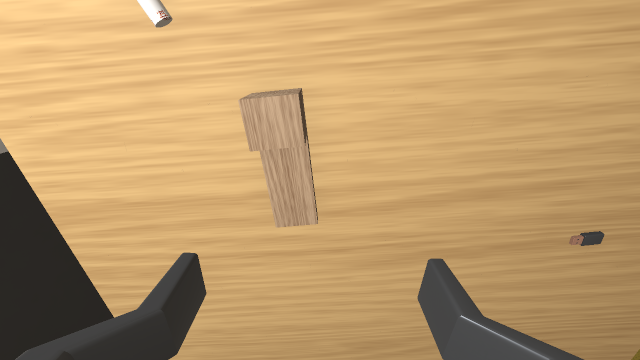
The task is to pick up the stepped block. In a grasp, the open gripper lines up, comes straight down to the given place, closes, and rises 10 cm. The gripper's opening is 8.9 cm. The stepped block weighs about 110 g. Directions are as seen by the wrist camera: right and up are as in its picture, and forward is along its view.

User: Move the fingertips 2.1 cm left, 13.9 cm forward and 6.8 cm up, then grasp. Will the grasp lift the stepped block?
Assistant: Yes

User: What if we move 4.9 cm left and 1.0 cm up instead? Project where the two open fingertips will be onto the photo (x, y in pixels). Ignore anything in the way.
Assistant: [79, 249] and [301, 255]

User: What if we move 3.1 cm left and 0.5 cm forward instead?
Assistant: [132, 271] and [344, 275]

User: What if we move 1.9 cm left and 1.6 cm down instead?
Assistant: [154, 314] and [374, 318]

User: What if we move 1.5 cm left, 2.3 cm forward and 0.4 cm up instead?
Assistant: [194, 250] and [374, 254]

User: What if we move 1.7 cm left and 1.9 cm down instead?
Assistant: [160, 323] and [380, 327]

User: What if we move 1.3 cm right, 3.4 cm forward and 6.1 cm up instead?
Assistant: [256, 137] and [421, 142]
